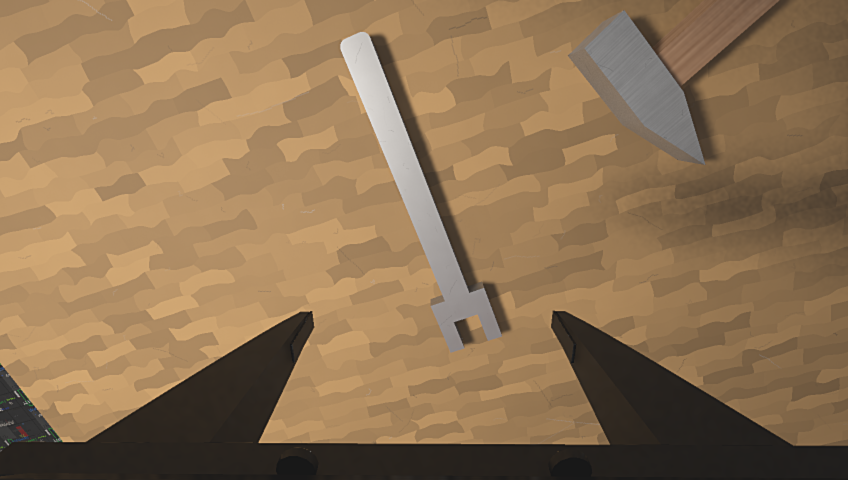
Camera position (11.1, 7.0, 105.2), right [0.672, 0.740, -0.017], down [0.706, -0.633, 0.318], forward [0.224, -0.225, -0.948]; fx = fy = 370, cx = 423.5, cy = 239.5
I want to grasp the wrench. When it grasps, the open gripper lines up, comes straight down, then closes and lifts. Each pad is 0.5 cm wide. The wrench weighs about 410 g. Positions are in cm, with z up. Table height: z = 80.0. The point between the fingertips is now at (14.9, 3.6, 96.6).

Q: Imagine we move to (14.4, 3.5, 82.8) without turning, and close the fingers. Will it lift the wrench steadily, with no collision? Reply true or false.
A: false

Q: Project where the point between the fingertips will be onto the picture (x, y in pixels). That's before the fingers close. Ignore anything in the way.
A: (424, 199)

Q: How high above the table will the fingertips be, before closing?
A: 2.8 cm

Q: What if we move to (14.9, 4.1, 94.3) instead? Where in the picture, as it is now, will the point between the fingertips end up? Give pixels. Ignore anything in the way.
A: (444, 272)

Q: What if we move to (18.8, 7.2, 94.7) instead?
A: (597, 301)
